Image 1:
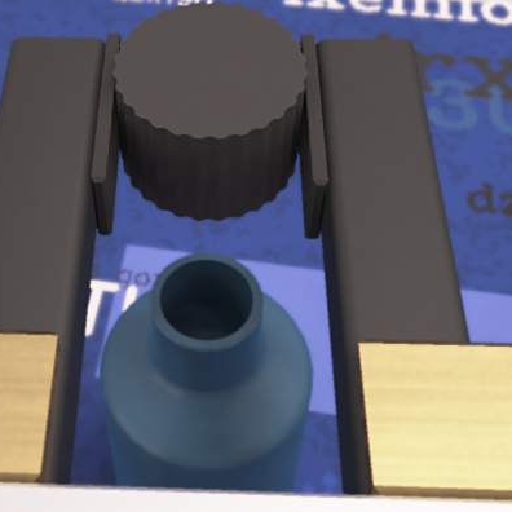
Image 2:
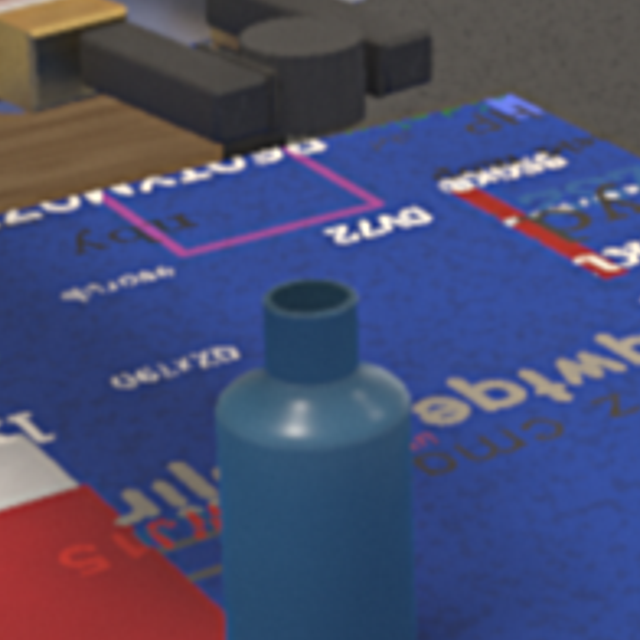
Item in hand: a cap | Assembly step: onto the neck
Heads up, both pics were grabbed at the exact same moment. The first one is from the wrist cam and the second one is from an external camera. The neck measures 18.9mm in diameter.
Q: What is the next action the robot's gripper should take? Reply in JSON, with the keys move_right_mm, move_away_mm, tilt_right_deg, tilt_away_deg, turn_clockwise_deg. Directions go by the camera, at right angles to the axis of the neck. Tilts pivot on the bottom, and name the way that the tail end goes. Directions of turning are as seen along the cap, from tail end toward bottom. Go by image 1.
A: {"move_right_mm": -0.2, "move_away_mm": -0.3, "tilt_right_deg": 0, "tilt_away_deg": 0, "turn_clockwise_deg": 0}
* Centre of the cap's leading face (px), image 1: [208, 149]
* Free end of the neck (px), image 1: [206, 298]
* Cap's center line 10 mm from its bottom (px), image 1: [209, 99]
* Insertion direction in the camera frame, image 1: [0.04, 0.67, 0.75]
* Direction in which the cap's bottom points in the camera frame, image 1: [0.04, 0.67, 0.75]
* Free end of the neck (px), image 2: [309, 296]
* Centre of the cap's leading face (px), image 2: [304, 115]
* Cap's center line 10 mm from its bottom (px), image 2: [302, 66]
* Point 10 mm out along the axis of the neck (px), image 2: [308, 249]
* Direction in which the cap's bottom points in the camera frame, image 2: [0.01, 0.96, 0.28]
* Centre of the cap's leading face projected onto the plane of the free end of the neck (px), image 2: [310, 297]
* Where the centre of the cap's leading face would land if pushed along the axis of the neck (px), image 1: [207, 297]
